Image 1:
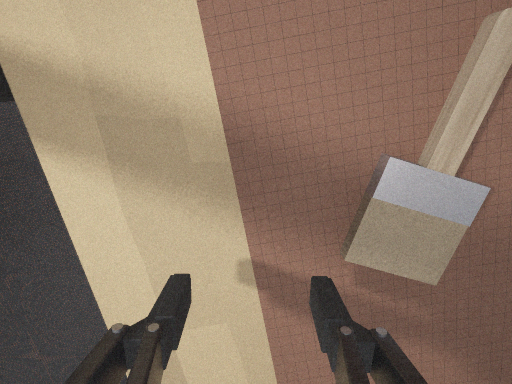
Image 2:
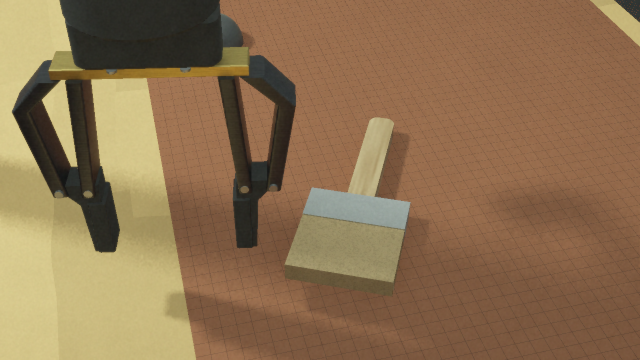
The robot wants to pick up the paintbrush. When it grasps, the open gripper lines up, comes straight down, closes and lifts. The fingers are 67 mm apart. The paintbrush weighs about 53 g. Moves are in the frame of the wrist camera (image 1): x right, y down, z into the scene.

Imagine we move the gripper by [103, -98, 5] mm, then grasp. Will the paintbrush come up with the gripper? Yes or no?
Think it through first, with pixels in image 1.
Open fingertips: [370, 115] and [485, 118]
Their height above the table: 5 mm
Way in: clear.
The fingers overlap it by 7 mm from their tips.
Width at the pads: 18 mm
Once gripped, the pads press on it head-on.
Weight: about 53 g
Center of mass: [427, 185], 43 mm horizontally from the middle of where it's gripped
The pads can hold that.
Answer: Yes

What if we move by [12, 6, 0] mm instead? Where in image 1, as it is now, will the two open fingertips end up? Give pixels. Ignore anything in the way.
[212, 298] and [331, 300]

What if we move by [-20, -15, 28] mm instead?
[168, 251] and [272, 253]
